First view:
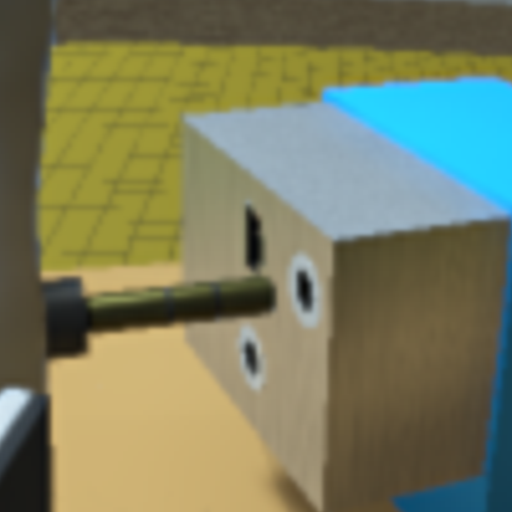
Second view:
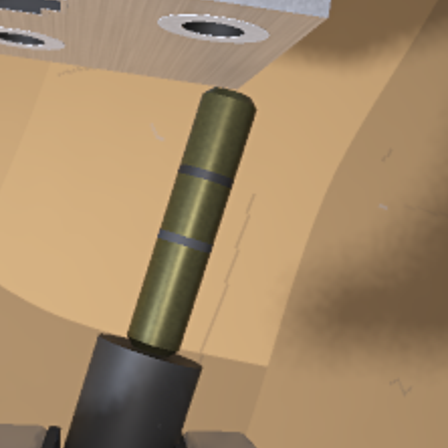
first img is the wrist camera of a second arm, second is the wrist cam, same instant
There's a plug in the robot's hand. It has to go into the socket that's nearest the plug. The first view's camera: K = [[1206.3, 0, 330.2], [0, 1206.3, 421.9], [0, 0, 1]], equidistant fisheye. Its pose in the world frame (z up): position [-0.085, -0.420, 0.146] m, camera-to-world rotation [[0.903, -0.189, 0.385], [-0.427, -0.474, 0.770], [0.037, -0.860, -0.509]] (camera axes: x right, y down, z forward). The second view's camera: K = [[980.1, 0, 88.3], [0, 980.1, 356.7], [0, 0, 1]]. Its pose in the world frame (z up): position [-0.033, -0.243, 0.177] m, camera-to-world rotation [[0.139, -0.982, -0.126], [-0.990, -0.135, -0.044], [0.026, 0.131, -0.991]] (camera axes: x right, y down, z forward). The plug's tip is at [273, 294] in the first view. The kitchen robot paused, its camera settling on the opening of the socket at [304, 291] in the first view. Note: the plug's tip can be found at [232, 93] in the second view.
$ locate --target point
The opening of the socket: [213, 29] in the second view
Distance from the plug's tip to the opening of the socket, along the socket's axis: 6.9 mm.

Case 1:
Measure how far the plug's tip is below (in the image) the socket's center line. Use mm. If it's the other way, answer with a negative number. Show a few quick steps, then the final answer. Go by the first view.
Tip at [273, 294], socket at [304, 291]
Gap along the axis ≈ 6.9 mm
Pushed straight in, it lands at [312, 288]
Its miss has a component of 1.3 px up in the image
Scale that way ≈ 6.16 px/mm
Offset = 1.3 / 6.16 = 0.2 mm
Answer: -0.2

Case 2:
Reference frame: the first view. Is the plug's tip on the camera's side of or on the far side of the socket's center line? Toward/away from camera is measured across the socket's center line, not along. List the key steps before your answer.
The first view: tip at [273, 294], socket at [304, 291]
The second view: tip at [232, 93], socket at [213, 29]
Let g be the gap along the axis, d the offset away from the first view's camera, and s the offset downward in the first view
s ≈ -0.2 mm
In the first view it looks 5.0 mm out along the axis: 0.92 g + 0.38 d = 5.0
In the second view it looks 3.2 mm across the axis (right is positive): -0.94 d + 0.34 s = 3.2
Solving: g = 6.9 mm, d = -3.5 mm
Answer: Camera's side

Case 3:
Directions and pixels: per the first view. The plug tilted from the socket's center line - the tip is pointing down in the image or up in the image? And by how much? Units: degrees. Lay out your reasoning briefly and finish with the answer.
Tip at [273, 294]
30 mm back along its center line: [84, 315]
If it were straight, that would be at [90, 325]
The difference has a component of 11.0 px up in the image
At about 6.55 px/mm, that's 11.0 / 6.55 = 1.7 mm
Its back end leans asin(1.7 / 30) = 3° that way, so its tip points down in the image
Answer: 3 degrees down

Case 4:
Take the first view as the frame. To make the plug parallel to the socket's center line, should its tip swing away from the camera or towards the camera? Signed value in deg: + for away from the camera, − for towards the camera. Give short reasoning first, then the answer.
If it were straight, the plug would be seen about 69° from end-on
It's seen about 77° from end-on
Its back end leans 77 - 69 = 8° away from the camera, so its tip points towards the camera
Answer: 8

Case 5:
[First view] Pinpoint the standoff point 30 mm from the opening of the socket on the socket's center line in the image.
[128, 320]

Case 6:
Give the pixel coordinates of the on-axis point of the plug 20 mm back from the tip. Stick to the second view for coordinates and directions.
[177, 266]

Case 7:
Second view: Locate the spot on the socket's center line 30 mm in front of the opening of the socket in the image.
[172, 295]

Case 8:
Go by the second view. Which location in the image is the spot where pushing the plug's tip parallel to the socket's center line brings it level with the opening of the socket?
[242, 30]
